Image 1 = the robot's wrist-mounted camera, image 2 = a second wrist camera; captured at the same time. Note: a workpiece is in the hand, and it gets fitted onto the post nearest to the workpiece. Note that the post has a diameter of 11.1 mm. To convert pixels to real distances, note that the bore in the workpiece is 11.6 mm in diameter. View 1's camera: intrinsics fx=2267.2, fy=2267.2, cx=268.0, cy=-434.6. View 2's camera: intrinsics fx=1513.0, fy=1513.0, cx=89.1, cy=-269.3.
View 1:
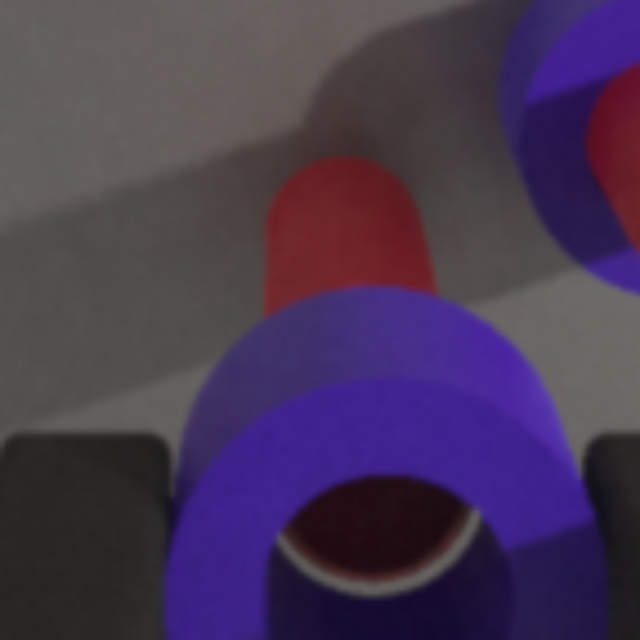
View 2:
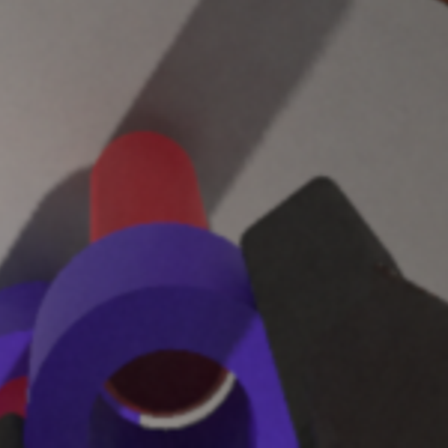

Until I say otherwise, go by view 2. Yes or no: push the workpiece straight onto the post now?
Yes. It's lined up and straight, so guide it straight on.
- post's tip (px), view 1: [372, 481]
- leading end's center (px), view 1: [373, 481]
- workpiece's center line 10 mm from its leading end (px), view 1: [383, 567]
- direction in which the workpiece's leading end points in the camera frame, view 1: [0.00, 0.00, 1.00]
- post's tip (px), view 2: [163, 350]
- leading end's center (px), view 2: [163, 352]
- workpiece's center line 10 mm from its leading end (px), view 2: [170, 411]
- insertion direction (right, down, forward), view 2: [0.00, 0.00, 1.00]
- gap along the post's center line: 0.2 mm
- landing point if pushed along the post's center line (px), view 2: [163, 351]
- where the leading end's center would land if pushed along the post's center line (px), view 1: [373, 480]
